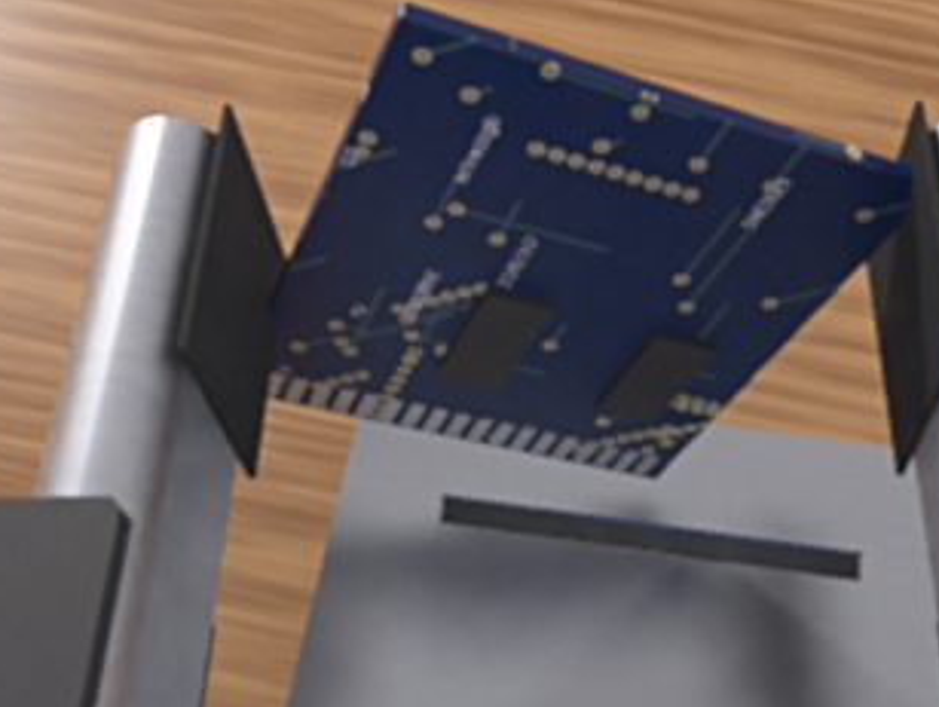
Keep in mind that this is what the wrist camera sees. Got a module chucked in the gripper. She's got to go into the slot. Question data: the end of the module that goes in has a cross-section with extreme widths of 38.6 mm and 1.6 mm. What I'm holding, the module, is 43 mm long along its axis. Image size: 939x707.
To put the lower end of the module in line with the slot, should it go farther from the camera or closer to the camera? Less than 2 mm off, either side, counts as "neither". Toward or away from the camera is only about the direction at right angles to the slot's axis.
Closer
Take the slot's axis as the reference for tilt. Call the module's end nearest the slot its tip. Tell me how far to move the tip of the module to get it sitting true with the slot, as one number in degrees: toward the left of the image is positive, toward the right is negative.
-22°
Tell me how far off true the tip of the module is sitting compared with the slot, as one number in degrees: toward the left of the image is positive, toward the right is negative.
22°
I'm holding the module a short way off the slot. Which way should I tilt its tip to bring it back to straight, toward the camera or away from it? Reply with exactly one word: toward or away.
away
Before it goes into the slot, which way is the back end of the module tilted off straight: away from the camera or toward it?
The back end is tilted 7° away from the camera.
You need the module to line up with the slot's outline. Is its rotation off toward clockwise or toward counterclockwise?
It's off toward counterclockwise.
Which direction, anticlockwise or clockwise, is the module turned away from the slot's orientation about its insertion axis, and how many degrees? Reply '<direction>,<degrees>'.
anticlockwise,8
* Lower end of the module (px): (456,431)
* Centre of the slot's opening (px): (650,537)
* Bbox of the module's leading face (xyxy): [234, 377, 653, 480]
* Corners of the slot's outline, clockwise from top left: (444,497), (861,555), (860,579), (439,520)
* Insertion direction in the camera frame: [-0.05, 0.55, 0.83]
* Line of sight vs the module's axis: 36°
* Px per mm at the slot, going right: 10.7
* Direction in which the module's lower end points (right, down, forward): [-0.42, 0.58, 0.70]
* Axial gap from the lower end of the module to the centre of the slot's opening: 11.6 mm
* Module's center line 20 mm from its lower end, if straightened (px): (446,313)
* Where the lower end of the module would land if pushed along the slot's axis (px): (461,486)
